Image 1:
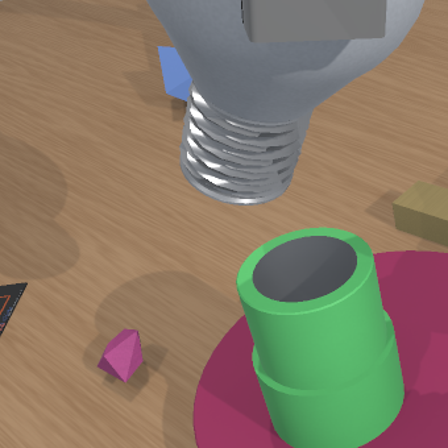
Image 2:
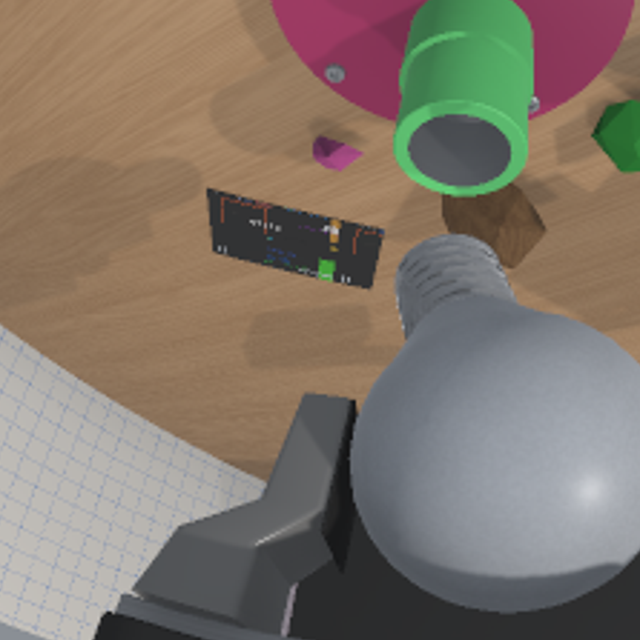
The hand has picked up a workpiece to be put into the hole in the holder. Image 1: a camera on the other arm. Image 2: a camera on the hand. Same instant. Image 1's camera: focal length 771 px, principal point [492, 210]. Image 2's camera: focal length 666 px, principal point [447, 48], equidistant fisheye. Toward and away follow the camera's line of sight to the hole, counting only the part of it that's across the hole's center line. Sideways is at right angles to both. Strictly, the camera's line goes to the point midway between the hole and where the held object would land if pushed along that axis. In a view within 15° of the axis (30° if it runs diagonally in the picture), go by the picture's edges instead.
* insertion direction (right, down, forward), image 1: [0.05, 0.81, 0.58]
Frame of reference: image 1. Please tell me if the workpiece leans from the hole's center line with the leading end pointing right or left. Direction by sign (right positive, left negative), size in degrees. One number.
-20
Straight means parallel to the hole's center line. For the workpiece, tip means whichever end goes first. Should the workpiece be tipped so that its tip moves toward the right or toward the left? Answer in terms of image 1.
Its tip should move toward the right.
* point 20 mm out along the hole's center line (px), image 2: [453, 211]
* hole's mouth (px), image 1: [305, 267]
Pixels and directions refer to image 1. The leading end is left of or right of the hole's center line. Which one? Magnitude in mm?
left, 9.6 mm
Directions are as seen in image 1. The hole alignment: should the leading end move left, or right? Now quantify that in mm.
right, 9.6 mm
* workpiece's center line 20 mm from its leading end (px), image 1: [251, 102]
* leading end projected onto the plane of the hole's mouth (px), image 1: [267, 275]
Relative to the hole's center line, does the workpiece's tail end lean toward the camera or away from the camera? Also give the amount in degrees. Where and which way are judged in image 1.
toward, 17°
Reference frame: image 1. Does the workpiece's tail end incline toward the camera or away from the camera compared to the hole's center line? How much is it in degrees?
toward, 17°
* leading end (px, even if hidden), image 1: [236, 168]
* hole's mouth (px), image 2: [459, 152]
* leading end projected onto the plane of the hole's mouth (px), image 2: [457, 177]
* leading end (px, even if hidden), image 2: [446, 276]
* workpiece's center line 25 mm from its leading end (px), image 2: [469, 342]
